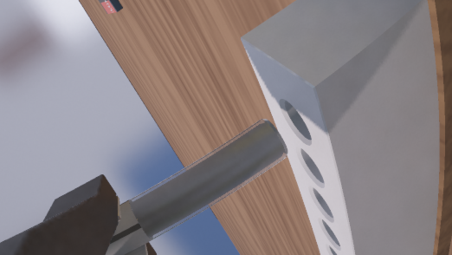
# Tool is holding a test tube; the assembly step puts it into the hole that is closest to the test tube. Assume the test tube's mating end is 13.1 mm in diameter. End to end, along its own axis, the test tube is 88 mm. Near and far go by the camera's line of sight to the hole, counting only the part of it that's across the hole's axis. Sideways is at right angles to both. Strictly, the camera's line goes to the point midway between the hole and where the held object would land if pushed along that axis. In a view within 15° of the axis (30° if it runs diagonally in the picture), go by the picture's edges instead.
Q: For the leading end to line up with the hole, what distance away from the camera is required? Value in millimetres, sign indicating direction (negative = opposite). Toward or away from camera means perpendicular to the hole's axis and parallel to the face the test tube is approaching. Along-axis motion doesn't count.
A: 0.0

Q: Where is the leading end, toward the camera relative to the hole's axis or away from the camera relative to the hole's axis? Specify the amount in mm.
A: 0.0 mm
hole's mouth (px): (295, 122)
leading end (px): (276, 136)
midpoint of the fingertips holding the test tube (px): (106, 228)
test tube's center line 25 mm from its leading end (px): (199, 185)
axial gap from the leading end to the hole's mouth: 6.9 mm
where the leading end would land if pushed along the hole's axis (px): (295, 122)
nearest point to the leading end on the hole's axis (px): (275, 136)
